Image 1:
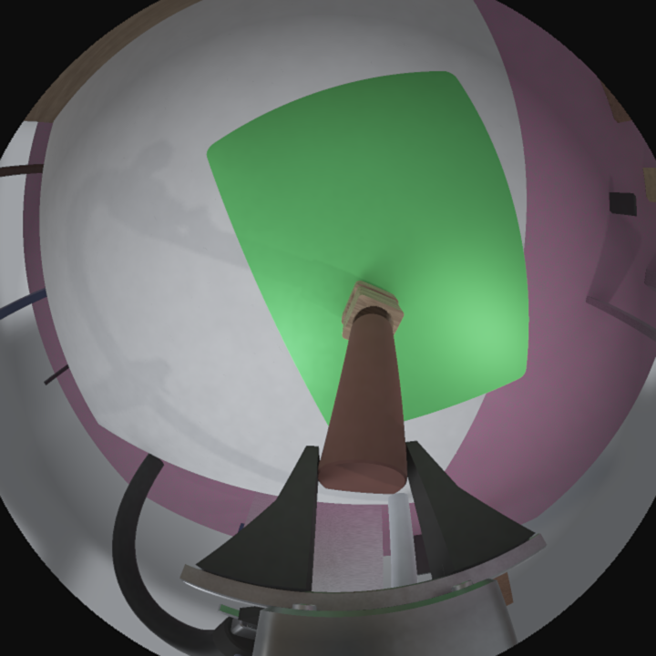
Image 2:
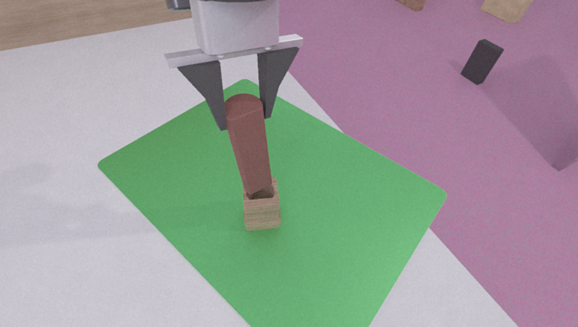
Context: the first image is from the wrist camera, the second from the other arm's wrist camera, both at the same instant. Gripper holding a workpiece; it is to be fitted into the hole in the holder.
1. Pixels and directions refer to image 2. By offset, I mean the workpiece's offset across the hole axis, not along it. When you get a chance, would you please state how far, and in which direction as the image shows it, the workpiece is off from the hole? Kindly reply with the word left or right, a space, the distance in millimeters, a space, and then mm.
left 2.5 mm

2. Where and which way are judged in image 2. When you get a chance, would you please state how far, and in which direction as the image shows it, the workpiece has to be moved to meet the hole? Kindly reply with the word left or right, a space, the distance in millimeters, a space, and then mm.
right 2.5 mm

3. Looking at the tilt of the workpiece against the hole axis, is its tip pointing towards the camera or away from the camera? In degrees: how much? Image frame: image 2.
Away, 5°

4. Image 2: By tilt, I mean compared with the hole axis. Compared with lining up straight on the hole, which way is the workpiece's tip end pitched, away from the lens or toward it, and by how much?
Away from the lens, 5°

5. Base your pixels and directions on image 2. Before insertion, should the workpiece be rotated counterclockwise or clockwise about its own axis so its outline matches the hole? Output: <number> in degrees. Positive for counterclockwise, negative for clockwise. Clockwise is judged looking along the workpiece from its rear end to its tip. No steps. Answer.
-22

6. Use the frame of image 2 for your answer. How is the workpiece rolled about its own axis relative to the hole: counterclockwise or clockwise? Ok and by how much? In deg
Counterclockwise, 22°

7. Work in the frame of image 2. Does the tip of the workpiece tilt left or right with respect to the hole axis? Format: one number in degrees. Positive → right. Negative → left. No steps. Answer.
4

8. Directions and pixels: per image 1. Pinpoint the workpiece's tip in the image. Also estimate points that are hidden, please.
(371, 333)

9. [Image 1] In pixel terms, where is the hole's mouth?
(373, 325)

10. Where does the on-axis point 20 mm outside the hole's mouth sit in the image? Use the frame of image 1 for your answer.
(375, 335)

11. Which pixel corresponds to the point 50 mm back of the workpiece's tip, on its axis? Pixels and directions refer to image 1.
(370, 372)

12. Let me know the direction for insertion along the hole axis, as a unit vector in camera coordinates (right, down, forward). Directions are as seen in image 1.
[0.09, -0.38, 0.92]

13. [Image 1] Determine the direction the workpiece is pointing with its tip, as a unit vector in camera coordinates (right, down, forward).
[0.18, -0.43, 0.88]

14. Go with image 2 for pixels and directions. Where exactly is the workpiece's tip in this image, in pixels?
(257, 183)

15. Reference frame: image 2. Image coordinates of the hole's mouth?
(260, 191)

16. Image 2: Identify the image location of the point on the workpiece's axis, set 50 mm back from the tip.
(252, 157)

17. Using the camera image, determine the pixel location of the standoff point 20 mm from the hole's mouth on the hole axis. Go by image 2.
(259, 181)

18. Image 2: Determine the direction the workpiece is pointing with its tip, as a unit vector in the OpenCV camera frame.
[0.02, 0.56, 0.83]

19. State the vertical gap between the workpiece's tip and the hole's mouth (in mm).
17.7 mm

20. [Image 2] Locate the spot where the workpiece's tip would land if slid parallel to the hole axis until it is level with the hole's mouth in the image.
(258, 192)

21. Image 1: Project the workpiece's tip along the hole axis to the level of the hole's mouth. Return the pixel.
(370, 324)

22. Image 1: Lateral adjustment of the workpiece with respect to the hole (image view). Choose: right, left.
Right

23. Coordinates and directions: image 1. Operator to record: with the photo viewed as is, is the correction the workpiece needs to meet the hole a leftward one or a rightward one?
Rightward
